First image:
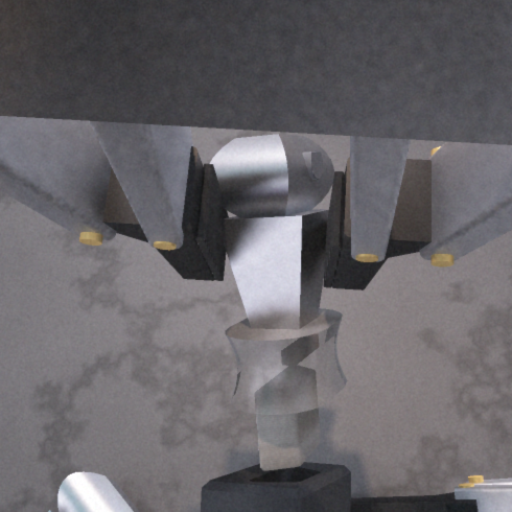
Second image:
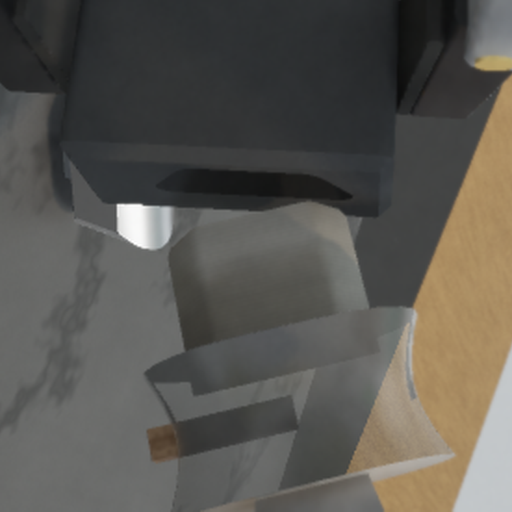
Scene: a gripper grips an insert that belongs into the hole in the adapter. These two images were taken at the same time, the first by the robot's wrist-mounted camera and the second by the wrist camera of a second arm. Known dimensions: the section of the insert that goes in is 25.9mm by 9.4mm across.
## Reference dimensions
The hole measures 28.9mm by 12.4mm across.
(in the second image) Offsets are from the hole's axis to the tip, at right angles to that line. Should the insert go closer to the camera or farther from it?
Farther
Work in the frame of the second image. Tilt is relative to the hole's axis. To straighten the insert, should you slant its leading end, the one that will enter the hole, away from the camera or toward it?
toward
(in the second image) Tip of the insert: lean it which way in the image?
Right
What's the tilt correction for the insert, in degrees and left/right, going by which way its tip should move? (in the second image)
17° right
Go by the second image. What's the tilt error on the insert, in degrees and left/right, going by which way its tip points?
17° left
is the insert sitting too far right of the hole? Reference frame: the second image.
yes
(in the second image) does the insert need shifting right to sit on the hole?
no
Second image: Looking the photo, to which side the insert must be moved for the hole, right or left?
Left
